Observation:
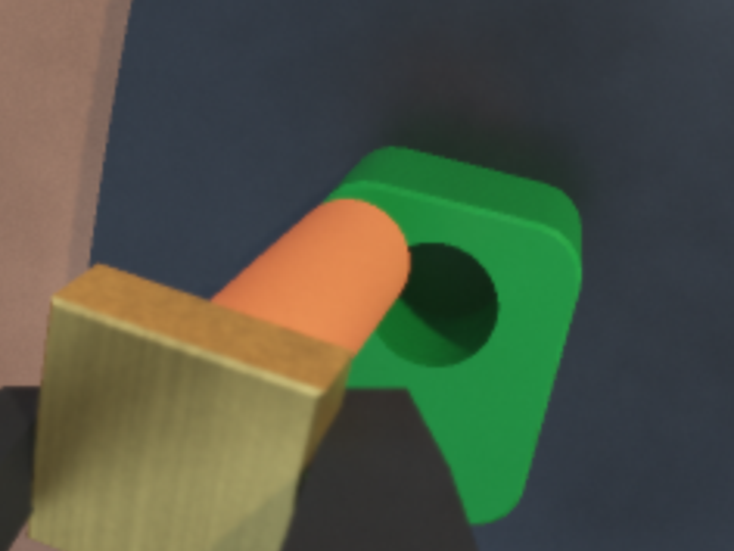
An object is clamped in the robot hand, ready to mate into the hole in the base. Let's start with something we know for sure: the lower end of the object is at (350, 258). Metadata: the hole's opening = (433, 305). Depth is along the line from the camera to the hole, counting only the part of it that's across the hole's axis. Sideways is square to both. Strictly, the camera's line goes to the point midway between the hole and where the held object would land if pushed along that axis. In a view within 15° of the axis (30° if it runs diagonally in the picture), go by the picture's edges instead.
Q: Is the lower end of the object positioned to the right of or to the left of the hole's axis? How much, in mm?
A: 14.5 mm left

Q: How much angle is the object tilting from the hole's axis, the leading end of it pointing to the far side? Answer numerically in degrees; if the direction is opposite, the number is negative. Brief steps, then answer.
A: If it were straight, the object would be seen about 19° from end-on
It's seen about 24° from end-on
Its rear end leans 24 - 19 = 5° to the far side, so its leading end points to the near side
Final answer: -5

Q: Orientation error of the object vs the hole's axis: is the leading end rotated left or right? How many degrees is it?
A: 4 deg right

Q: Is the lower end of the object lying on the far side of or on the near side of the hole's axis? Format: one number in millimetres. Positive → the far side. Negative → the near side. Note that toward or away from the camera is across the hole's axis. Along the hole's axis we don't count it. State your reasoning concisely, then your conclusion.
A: Leading end at (350, 258), hole at (433, 305)
Gap along the axis ≈ 12.9 mm
Pushed straight in, it lands at (364, 236)
Its miss has a component of 31.1 px to the near side
Scale that way ≈ 6.08 px/mm
Offset = 31.1 / 6.08 = 5.1 mm
Final answer: -5.1
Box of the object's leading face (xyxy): [292, 199, 408, 315]
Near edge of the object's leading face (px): (374, 206)
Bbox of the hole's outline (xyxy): [368, 242, 498, 366]
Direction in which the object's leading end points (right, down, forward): [0.10, -0.37, 0.92]
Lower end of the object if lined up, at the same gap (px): (423, 332)
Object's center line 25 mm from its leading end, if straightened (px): (314, 311)
